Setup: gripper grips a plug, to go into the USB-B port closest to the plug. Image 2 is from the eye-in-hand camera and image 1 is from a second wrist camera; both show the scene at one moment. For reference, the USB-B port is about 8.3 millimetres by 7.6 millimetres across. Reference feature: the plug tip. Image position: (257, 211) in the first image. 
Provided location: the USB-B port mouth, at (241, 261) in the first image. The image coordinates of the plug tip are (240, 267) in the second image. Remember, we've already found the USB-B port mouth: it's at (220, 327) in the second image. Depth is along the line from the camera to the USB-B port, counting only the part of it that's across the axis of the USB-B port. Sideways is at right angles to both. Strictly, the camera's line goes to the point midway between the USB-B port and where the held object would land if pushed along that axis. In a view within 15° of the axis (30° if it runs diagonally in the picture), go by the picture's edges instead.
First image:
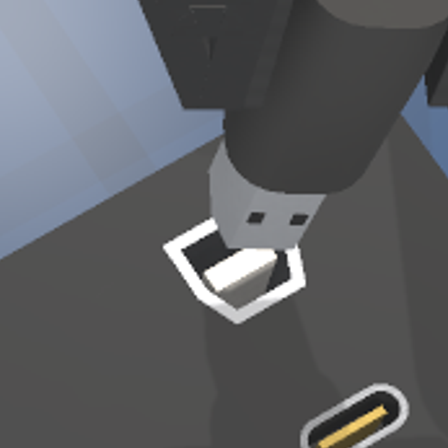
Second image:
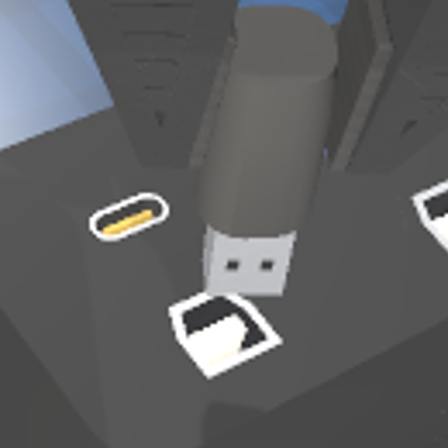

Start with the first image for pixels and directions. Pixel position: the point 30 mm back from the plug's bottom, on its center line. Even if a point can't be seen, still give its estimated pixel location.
(363, 6)

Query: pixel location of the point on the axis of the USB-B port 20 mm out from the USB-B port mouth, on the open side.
(271, 163)

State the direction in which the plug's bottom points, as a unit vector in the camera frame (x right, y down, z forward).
[-0.07, 0.33, 0.94]

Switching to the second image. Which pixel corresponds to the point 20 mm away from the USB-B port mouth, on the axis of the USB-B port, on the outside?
(259, 211)

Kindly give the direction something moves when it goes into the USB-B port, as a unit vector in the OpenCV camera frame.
[-0.05, 0.50, 0.86]

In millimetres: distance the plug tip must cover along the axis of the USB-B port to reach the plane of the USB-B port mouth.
10.8 mm

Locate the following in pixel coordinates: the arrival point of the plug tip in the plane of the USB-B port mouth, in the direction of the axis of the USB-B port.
(219, 327)

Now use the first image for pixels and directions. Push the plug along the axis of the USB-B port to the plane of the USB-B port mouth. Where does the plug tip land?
(241, 261)

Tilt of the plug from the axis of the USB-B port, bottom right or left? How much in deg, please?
Left, 5°

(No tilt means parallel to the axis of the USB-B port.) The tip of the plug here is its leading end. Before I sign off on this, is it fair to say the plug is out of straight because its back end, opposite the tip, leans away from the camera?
Yes

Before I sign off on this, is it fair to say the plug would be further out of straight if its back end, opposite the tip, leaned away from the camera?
Yes

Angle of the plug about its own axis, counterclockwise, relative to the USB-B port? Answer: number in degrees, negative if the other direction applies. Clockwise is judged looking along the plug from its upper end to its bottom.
-30

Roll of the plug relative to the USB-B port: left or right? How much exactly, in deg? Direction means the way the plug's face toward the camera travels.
Left, 30°
